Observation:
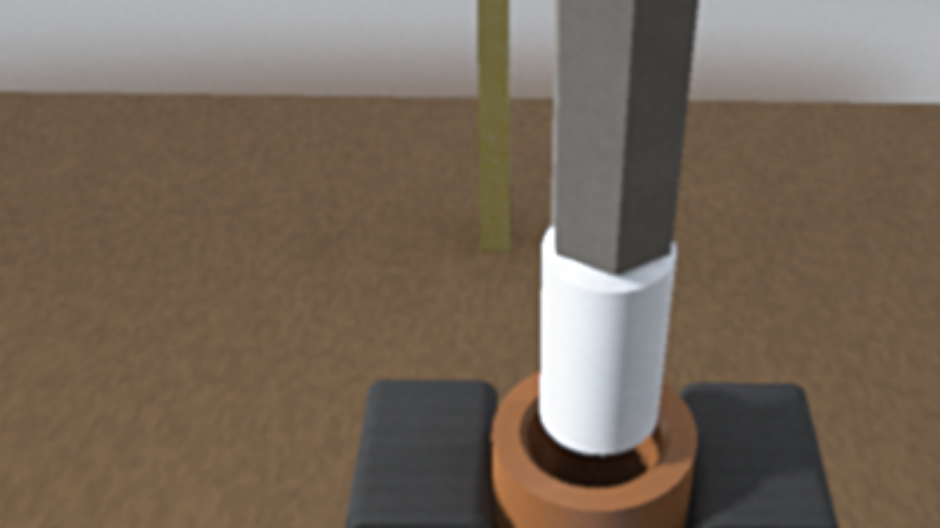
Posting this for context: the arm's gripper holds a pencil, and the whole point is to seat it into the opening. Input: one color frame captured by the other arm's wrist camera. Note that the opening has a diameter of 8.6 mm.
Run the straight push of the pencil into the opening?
Yes. It's lined up and straight, so slide it straight in.
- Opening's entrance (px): (594, 432)
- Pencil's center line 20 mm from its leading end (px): (616, 146)
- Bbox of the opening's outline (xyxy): [526, 383, 663, 483]
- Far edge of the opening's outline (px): (598, 383)
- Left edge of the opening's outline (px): (526, 427)
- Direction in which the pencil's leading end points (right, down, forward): [-0.02, 0.64, 0.77]
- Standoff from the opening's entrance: 1.1 mm
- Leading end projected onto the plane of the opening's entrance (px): (598, 434)
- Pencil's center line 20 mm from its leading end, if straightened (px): (616, 146)
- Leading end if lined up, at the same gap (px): (595, 419)
